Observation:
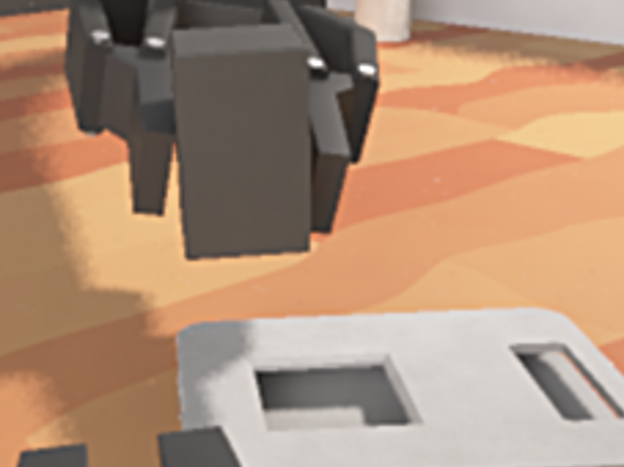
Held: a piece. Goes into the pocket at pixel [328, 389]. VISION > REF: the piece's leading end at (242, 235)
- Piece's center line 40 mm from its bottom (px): (236, 78)
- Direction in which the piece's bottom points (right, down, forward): [0.05, 0.91, 0.41]
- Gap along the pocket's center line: 43.3 mm
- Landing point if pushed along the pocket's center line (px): (242, 387)
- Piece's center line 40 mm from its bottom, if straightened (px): (241, 77)

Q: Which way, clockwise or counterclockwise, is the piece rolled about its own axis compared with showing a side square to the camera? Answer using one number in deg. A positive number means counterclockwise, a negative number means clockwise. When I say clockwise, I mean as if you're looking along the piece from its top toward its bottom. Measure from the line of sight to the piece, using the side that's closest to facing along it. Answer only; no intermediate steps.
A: 5

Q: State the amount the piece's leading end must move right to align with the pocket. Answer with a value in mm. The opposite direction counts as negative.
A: 22.9

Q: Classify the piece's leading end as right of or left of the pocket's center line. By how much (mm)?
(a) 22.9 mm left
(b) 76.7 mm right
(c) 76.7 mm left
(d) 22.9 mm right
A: a
